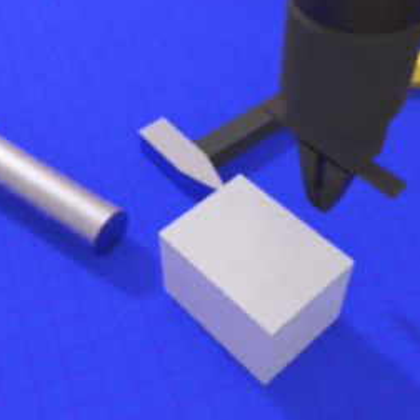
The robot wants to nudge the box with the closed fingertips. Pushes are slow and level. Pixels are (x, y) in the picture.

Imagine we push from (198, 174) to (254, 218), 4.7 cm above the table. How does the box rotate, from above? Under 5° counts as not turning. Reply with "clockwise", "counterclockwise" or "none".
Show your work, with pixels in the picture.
In the picture, it goes mostly right.
The center of mass is at (251, 276). Projected to the push's height, it's at (252, 264).
The push's line passes above the center of mass.
Pushing right, above the center of mass, turns it clockwise.
Answer: clockwise
